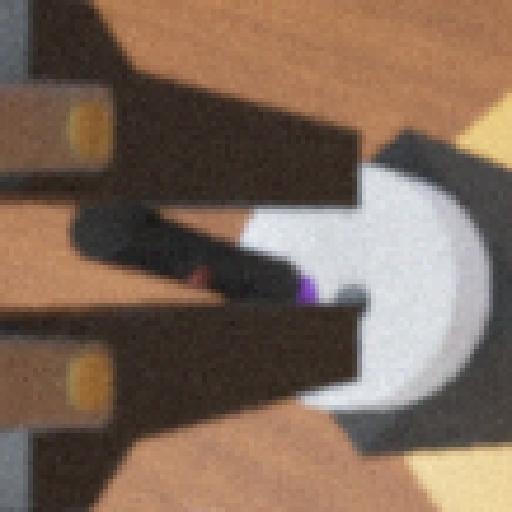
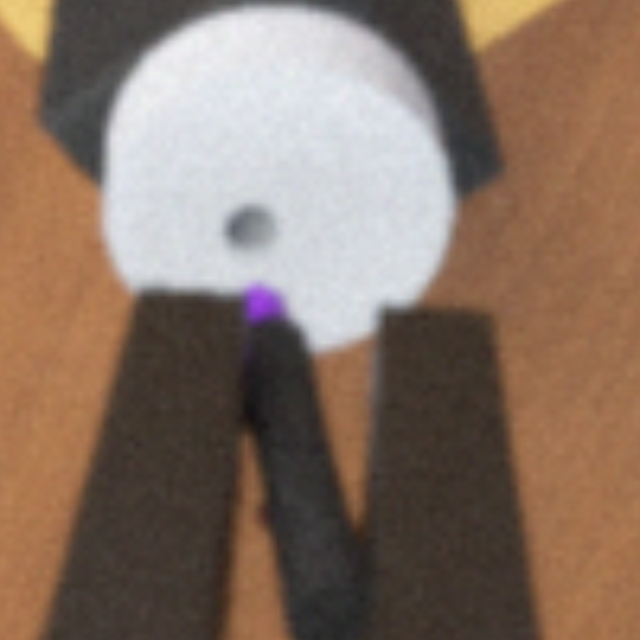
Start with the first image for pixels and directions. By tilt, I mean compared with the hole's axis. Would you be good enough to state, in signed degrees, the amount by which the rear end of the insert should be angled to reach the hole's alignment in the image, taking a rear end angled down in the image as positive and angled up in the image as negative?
+6°
